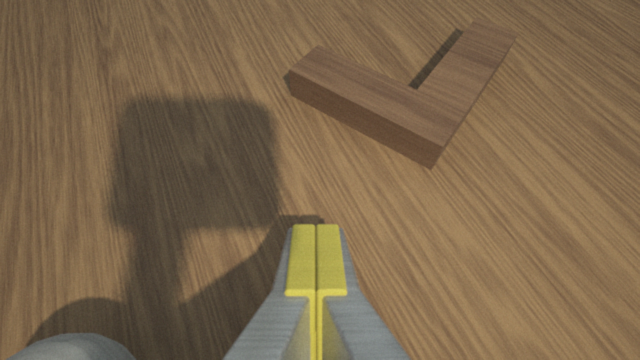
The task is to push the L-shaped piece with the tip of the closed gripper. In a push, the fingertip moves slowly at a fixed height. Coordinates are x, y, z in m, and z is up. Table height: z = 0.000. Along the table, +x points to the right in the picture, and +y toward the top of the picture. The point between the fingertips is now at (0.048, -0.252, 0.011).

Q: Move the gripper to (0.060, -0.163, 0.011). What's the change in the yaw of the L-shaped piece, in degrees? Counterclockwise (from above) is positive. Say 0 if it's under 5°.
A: -22
